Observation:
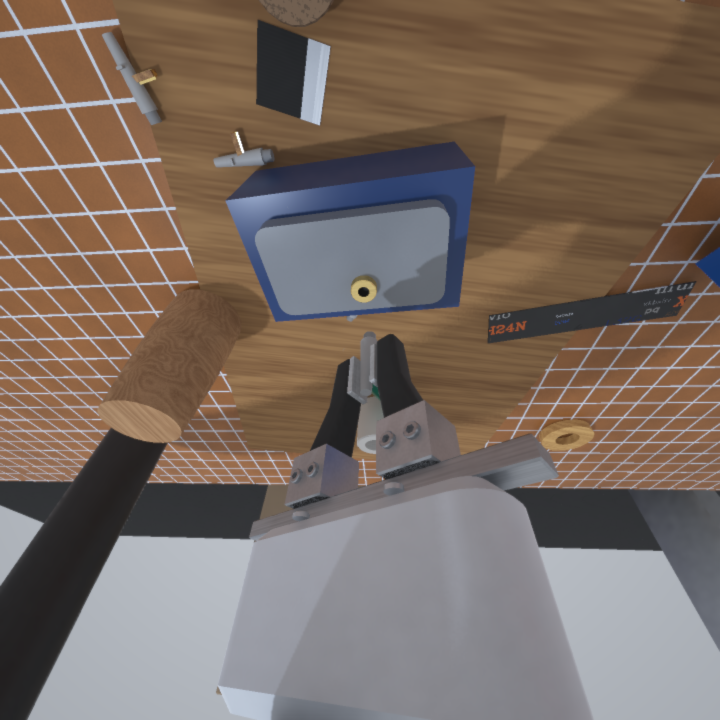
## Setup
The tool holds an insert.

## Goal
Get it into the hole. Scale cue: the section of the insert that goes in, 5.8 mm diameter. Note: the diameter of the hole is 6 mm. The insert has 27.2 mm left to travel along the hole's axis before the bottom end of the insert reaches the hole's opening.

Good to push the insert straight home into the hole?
No. Move the insert 3.9 mm left and 5.7 mm closer to the camera. Then push it straight in.
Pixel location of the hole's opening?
(363, 292)
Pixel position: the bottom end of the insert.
(369, 335)
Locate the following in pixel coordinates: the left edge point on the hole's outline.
(357, 291)
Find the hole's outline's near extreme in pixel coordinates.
(363, 286)
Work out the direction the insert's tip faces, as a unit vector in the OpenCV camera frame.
[0.07, -0.73, 0.68]
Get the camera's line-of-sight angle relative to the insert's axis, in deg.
42.3 deg
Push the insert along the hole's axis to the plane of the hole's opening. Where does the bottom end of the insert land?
(370, 301)
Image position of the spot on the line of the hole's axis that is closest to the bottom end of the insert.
(361, 325)
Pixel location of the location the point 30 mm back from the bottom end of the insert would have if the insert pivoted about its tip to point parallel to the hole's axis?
(368, 386)
